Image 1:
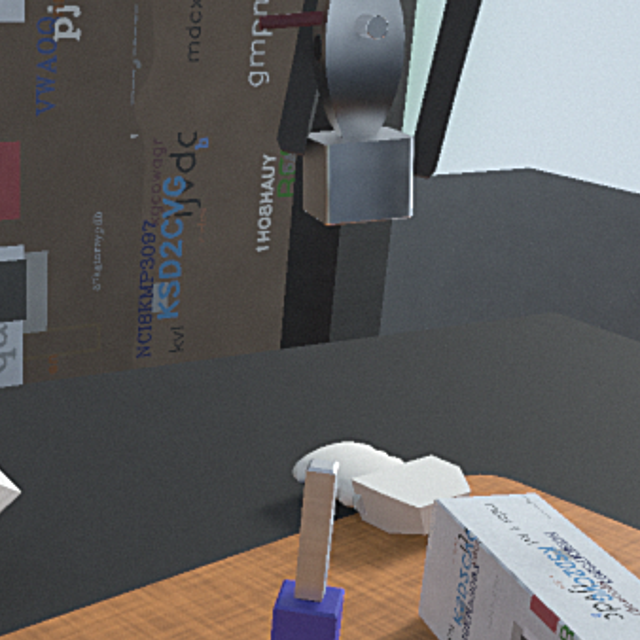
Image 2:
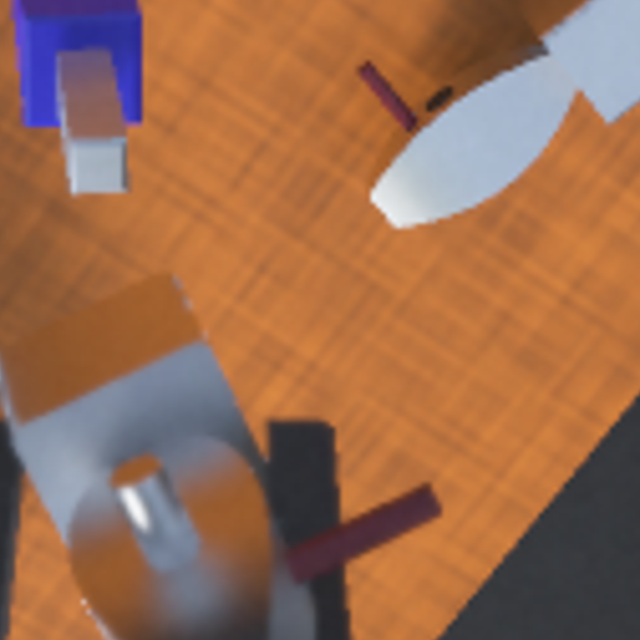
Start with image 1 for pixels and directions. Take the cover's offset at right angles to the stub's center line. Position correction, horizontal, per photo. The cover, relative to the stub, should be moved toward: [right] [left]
Left

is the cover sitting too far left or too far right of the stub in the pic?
too far right

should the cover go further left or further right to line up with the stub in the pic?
further left

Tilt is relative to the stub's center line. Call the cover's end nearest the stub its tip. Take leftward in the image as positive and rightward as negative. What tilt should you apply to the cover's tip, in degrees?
5°
